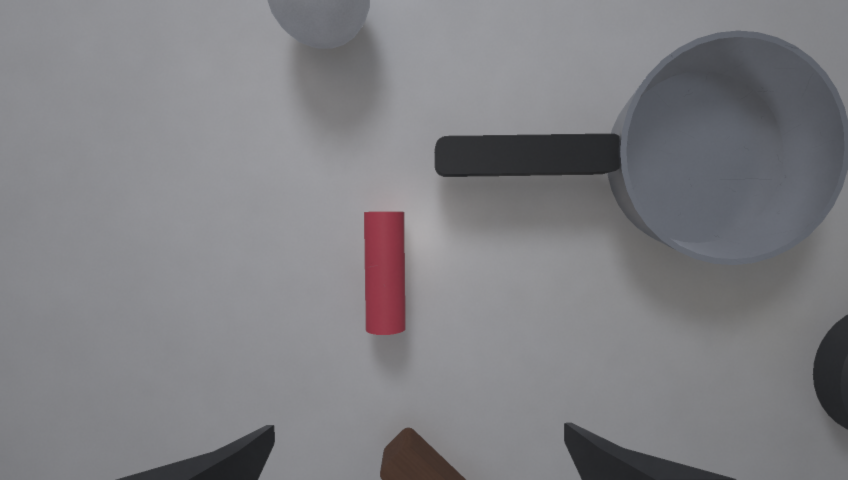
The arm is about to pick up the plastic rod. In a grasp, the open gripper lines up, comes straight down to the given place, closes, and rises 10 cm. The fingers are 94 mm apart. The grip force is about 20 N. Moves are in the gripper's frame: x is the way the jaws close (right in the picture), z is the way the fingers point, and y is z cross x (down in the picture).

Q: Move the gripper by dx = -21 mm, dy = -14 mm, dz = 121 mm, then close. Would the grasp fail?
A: No.
